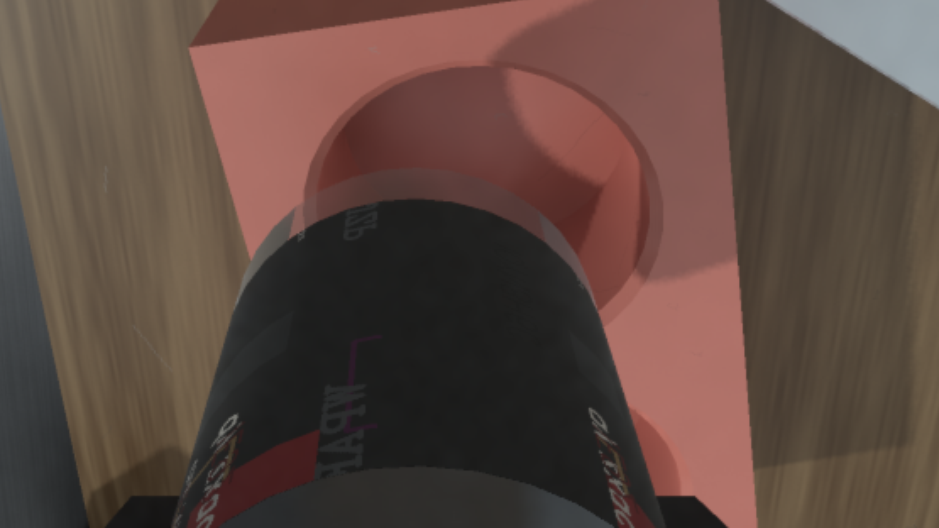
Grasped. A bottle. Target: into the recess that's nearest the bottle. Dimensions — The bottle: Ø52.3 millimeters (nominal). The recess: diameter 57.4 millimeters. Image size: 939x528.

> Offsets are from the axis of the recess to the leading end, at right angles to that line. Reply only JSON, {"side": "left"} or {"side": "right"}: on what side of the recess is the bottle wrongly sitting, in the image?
{"side": "left"}
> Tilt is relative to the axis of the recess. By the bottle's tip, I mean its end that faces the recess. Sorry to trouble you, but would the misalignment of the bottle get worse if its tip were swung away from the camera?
Yes
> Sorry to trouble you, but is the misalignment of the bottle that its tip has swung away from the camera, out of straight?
Yes
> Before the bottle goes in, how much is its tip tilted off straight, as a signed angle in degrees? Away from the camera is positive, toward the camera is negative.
+7°
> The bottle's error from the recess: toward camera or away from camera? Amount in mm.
Toward camera, 0.7 mm.
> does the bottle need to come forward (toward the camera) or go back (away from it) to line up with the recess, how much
back, 0.7 mm
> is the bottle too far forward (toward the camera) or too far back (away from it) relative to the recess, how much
too far forward, 0.7 mm
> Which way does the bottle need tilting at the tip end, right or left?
Right
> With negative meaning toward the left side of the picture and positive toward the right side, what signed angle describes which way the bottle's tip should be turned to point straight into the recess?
+4°
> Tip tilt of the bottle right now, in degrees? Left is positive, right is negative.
+4°
